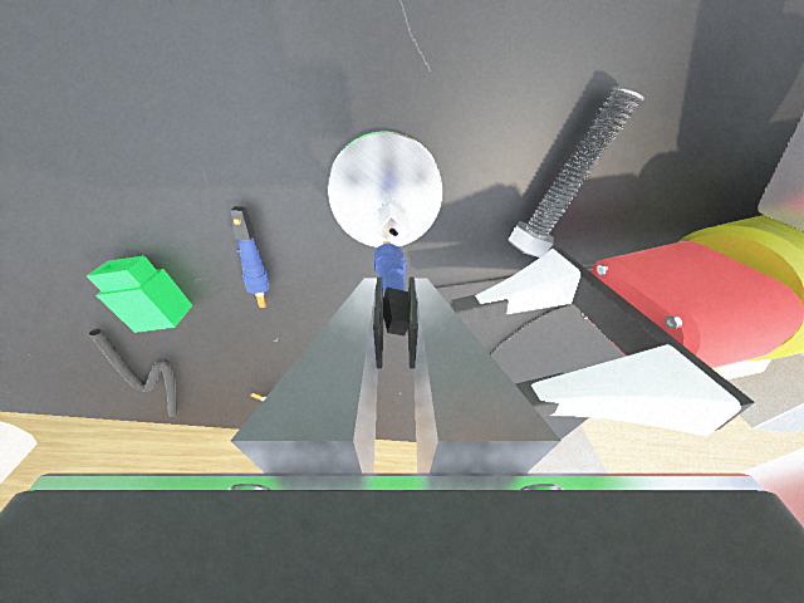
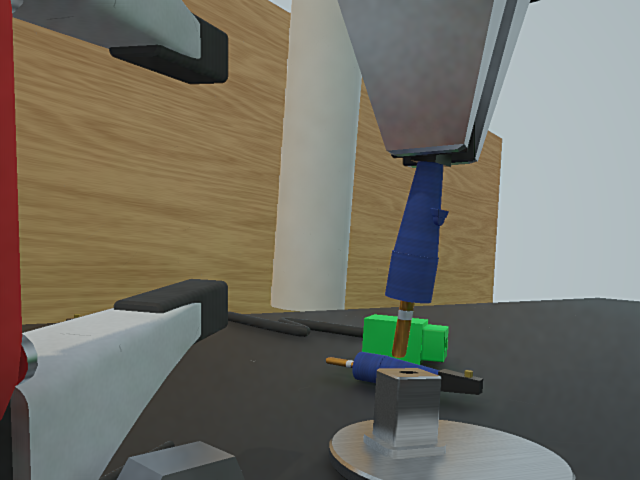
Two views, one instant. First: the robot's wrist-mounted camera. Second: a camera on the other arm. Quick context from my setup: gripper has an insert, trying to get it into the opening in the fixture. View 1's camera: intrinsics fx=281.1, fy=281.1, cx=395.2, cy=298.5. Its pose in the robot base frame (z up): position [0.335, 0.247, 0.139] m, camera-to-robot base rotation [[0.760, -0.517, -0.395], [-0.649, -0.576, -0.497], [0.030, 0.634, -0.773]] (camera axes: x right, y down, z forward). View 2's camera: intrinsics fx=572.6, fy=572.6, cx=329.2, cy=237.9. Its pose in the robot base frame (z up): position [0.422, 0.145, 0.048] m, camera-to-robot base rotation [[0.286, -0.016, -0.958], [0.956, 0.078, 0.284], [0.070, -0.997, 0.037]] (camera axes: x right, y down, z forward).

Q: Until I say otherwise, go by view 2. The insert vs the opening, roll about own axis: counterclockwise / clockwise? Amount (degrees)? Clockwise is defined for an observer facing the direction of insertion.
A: 24° counterclockwise
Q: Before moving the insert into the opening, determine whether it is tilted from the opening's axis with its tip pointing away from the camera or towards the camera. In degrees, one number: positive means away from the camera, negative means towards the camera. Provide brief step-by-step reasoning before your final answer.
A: If it were straight, the insert would be seen about 81° from end-on
It's seen about 77° from end-on
Its rear end leans 81 - 77 = 4° towards the camera, so its tip points away from the camera
Answer: 4
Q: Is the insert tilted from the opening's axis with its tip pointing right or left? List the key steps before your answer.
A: Tip at (398, 356)
30 mm back along its center line: (419, 232)
If it were straight, that would be at (406, 231)
The difference has a component of 12.6 px right
At about 4.23 px/mm, that's 12.6 / 4.23 = 3.0 mm
Its rear end leans asin(3.0 / 30) = 6° that way, so its tip points left
Answer: Left
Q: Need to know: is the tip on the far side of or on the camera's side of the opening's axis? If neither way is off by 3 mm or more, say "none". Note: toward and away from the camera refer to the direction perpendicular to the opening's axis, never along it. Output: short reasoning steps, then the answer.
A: View 2: tip at (398, 356), opening at (408, 372)
View 1: tip at (387, 242), opening at (393, 232)
Let g be the gap along the axis, d the offset away from view 2's camera, and s the offset to the right in view 2
s ≈ -2.6 mm
In view 2 it looks 3.5 mm out along the axis: 0.98 g + 0.18 d = 3.5
In view 1 it looks -3.3 mm across the axis (right is positive): -0.97 d - 0.23 s = -3.3
Solving: g = 2.8 mm, d = 4.0 mm
Answer: Far side
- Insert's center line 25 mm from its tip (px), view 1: (390, 267)
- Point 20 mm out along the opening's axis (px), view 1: (395, 255)
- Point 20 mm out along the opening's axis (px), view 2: (414, 286)
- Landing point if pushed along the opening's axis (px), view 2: (397, 368)
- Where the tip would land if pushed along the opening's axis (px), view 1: (387, 239)
